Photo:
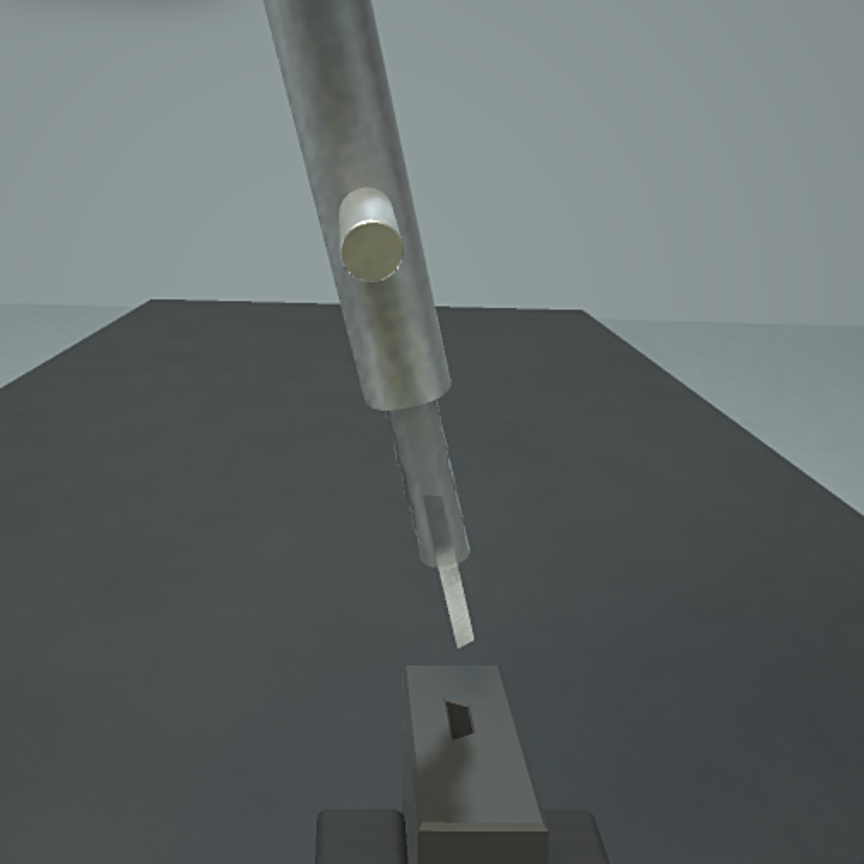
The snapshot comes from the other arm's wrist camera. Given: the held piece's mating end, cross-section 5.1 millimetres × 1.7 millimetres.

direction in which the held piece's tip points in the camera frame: [0.24, 0.90, 0.36]
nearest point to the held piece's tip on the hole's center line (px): [461, 628]

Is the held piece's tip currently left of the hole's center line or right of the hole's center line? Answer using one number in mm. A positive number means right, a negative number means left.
0.2
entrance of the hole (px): [459, 718]
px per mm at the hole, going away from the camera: 6.8
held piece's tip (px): [462, 628]
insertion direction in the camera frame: [0.02, 0.98, 0.21]

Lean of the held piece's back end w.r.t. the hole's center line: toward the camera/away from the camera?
toward

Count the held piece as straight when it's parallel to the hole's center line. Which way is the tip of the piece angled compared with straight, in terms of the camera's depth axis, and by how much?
Away from the camera, 12°
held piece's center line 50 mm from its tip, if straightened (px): [471, 89]
